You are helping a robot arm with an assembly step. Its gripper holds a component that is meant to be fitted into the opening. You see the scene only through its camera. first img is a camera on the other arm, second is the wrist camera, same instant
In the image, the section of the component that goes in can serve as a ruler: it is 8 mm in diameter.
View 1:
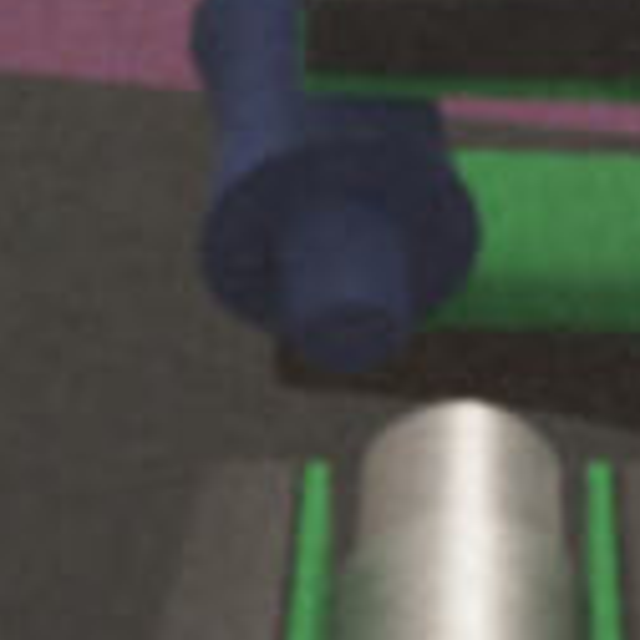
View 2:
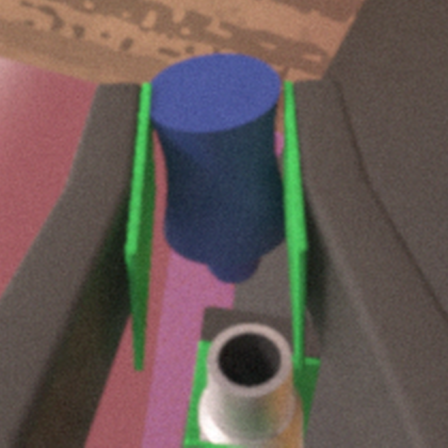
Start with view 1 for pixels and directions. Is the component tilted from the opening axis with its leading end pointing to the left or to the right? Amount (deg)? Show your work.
Leading end at [351, 337]
20 mm back along its center line: [328, 124]
If it were straight, that would be at [364, 143]
The difference has a component of 36.1 px to the left
At about 14.69 px/mm, that's 36.1 / 14.69 = 2.5 mm
Its rear end leans asin(2.5 / 20) = 7° that way, so its leading end points to the right
Answer: Right, 7 degrees
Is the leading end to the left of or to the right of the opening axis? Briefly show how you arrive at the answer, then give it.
Leading end at [351, 337], opening at [460, 479]
Gap along the axis ≈ 10.0 mm
Pushed straight in, it lands at [344, 448]
Its miss has a component of 117.5 px to the left
Scale that way ≈ 16.74 px/mm
Offset = 117.5 / 16.74 = 7.0 mm
Answer: Left
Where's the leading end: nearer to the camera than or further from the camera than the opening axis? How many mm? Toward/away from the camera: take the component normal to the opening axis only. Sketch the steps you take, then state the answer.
View 1: leading end at [351, 337], opening at [460, 479]
View 2: leading end at [234, 268], opening at [249, 359]
Let g be the gap along the axis, d the offset away from view 1's camera, and s the offset to the right in view 1
s ≈ -7.0 mm
In view 1 it looks 8.6 mm out along the axis: 0.69 g - 0.72 d - 0.02 s = 8.6
In view 2 it looks -1.7 mm across the axis (right is positive): 1.0 d - 0.06 s = -1.7
Solving: g = 10.0 mm, d = -2.1 mm
Answer: Nearer, 2.1 mm
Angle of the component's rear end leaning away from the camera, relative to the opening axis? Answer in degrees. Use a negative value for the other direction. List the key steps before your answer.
Leading end at [351, 337]
20 mm back along its center line: [328, 124]
If it were straight, that would be at [364, 143]
The difference has a component of 19.9 px nearer to the camera
At about 11.69 px/mm, that's 19.9 / 11.69 = 1.7 mm
Its rear end leans asin(1.7 / 20) = 5° that way, so its leading end points further from the camera
Answer: -5
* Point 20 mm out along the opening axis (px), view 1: [464, 265]
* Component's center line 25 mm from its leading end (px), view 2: [215, 117]
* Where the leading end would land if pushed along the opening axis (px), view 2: [236, 317]
